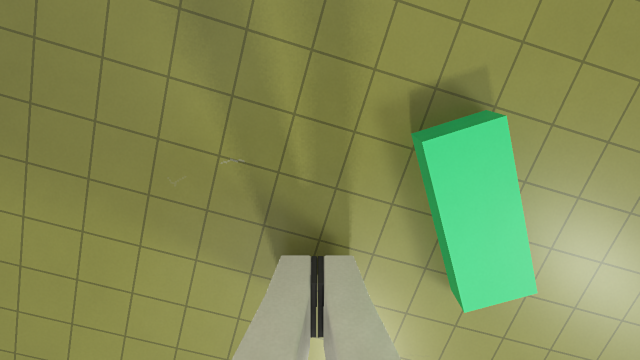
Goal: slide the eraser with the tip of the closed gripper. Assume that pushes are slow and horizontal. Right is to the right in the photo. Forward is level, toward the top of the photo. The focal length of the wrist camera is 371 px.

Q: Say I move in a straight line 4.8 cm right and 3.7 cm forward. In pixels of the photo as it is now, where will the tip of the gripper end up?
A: [495, 160]

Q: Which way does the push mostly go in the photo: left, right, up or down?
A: right

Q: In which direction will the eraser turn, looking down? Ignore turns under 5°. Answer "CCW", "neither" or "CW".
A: CW
